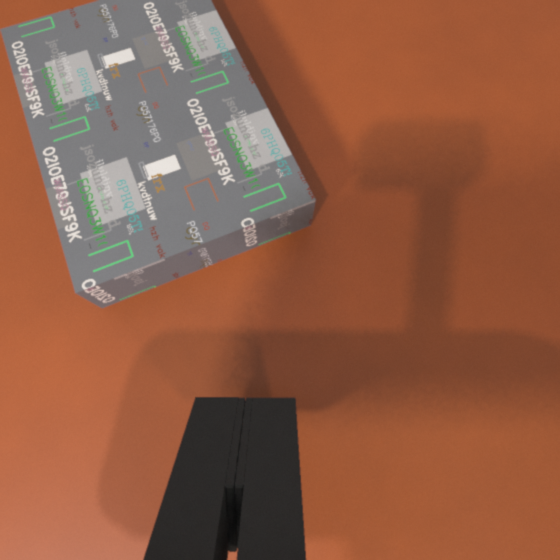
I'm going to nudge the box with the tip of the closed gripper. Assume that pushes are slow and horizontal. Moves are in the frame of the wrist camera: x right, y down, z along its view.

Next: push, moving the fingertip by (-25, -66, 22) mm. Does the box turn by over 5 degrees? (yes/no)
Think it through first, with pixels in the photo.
The push goes from (246, 425) to (182, 223).
In the photo, it goes mostly up.
The center of mass is at (153, 125). Projected to the push's height, it's at (148, 115).
The push's line passes through the center of mass.
Pushing up, through the center of mass, slides it with almost no turn.
Answer: no

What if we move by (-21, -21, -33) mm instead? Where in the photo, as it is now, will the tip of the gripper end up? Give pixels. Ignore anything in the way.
(140, 389)
